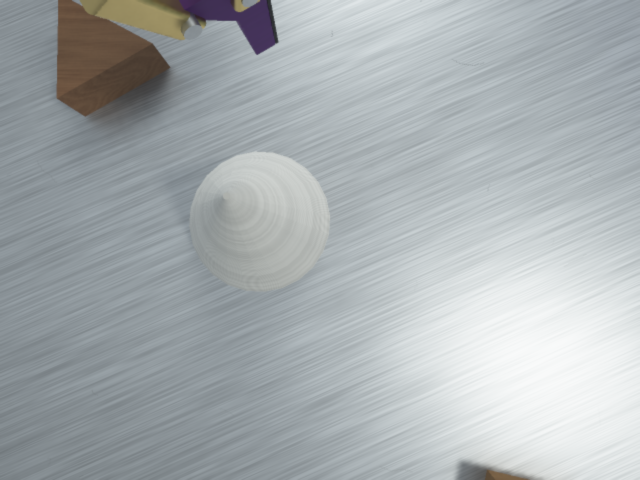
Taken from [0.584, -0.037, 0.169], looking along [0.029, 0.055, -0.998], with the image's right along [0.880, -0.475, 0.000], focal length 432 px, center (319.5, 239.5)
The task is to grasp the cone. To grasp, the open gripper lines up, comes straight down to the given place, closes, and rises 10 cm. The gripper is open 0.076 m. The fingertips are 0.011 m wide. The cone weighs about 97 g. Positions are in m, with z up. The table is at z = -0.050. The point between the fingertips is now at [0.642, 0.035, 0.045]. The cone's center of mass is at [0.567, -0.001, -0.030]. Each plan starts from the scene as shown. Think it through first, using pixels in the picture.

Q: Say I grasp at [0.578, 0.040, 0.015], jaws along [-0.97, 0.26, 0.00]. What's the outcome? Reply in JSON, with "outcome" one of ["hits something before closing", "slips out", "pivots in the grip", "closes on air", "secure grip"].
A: Open fingertips: [105, 113] and [308, 66]
Their height above the table: 0.065 m
Way in: clear.
Between the pads: nothing. They close 0.030 m to the side of it.
Answer: {"outcome": "closes on air"}

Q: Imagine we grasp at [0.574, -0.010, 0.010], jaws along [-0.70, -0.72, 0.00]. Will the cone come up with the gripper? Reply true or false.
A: Open fingertips: [234, 315] and [292, 119]
Their height above the table: 0.060 m
Way in: clear.
The fingers overlap it by 0.009 m from their tips.
They meet a corner or a slope.
That's too steep for friction to hold.
Answer: false
